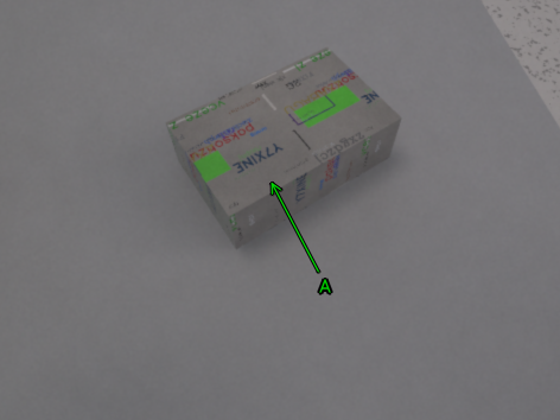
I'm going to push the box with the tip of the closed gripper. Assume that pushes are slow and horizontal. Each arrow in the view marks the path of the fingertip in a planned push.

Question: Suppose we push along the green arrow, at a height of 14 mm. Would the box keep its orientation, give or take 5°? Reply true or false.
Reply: false
